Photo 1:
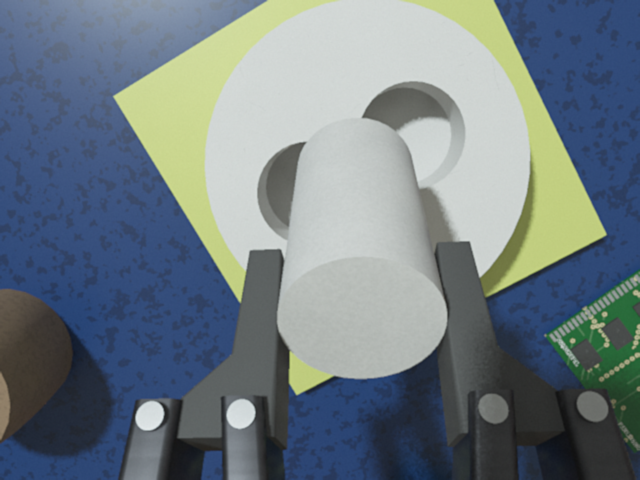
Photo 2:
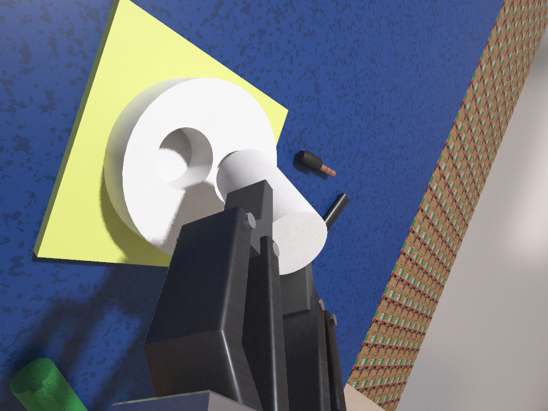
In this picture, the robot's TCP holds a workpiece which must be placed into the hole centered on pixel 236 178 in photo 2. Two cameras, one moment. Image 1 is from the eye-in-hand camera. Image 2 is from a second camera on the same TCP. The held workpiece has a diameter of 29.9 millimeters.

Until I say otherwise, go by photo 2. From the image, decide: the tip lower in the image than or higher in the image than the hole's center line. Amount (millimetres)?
Higher, 2.1 mm
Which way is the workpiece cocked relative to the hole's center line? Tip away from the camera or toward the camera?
Away
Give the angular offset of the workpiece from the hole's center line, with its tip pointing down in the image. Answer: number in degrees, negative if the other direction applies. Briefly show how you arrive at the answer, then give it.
Tip at [245, 176]
50 mm back along its center line: [286, 237]
If it were straight, that would be at [327, 200]
The difference has a component of 46.0 px down in the image
At about 2.55 px/mm, that's 46.0 / 2.55 = 18.0 mm
Its rear end leans asin(18.0 / 50) = 21° that way, so its tip points up in the image
So: -21
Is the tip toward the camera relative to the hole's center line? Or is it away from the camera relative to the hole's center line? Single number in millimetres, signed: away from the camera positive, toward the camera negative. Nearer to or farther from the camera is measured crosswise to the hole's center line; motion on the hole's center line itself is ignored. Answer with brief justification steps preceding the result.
Tip at [245, 176], hole at [236, 178]
Gap along the axis ≈ 29.4 mm
Pushed straight in, it lands at [211, 166]
Its miss has a component of 27.5 px toward the camera
Scale that way ≈ 1.36 px/mm
Offset = 27.5 / 1.36 = 20.2 mm
So: -20.2
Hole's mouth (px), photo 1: [411, 136]
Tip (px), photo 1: [355, 172]
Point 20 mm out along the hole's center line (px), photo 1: [421, 136]
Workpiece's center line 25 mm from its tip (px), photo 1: [357, 227]
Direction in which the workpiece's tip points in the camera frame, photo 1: [0.03, -0.59, 0.81]
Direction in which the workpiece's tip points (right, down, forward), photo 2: [-0.37, -0.54, 0.76]
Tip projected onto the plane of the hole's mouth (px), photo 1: [352, 166]
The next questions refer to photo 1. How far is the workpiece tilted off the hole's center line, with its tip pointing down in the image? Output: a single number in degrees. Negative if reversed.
-25
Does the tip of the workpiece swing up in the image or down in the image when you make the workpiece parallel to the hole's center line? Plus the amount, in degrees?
Down, 25 deg
